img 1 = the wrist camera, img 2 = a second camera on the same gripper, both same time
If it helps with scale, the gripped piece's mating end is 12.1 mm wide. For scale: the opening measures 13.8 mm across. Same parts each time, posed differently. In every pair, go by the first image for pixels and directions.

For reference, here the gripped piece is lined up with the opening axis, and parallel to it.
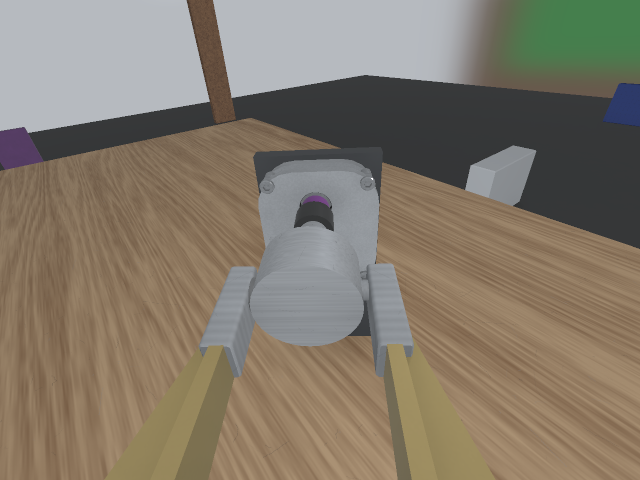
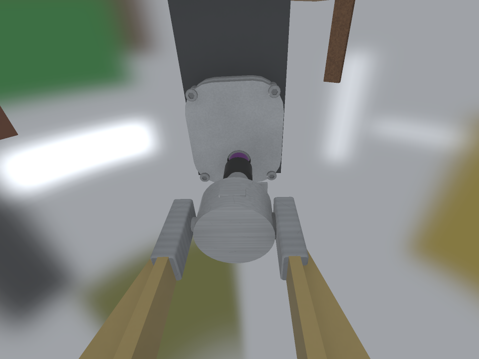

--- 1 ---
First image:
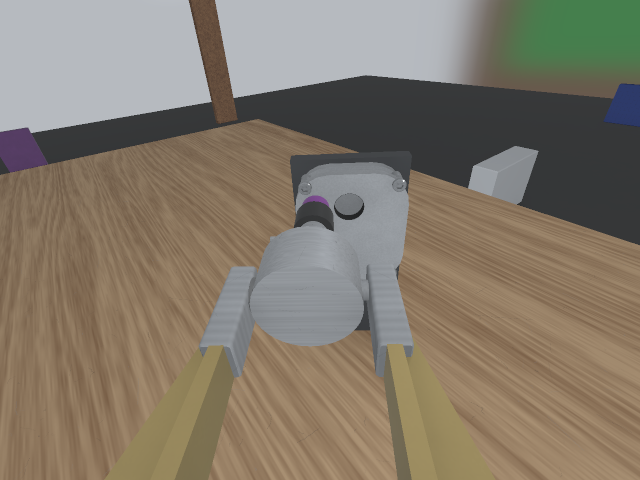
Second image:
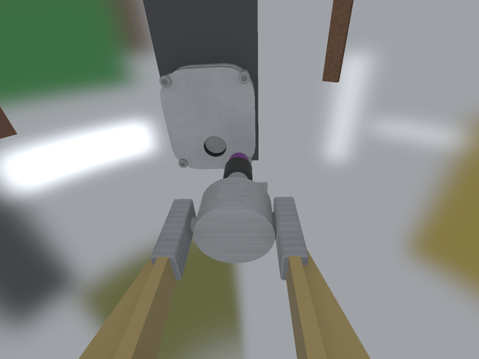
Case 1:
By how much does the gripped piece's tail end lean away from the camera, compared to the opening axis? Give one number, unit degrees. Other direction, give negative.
0

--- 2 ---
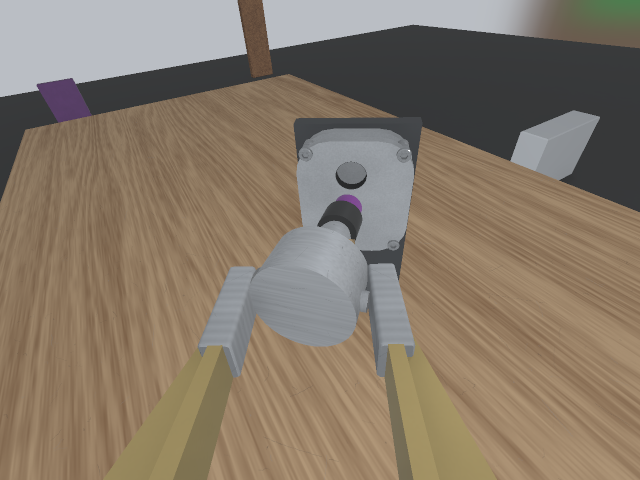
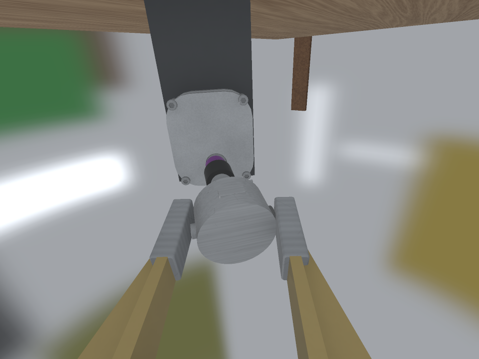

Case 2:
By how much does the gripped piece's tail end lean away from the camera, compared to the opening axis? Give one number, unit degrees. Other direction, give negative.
-4

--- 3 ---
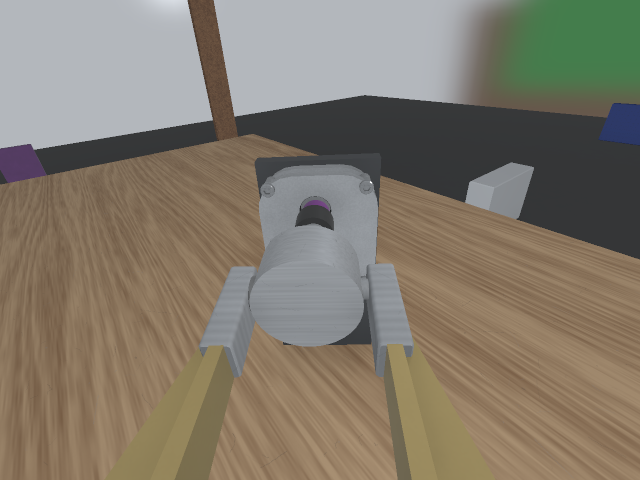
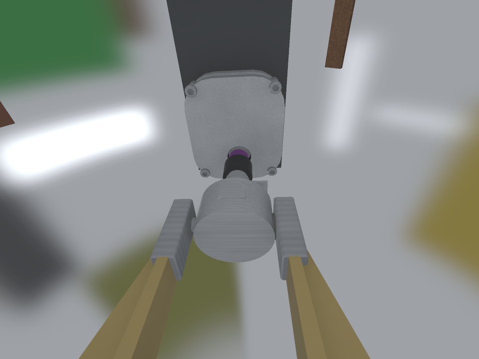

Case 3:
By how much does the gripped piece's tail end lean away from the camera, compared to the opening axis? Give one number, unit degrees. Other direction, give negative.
0
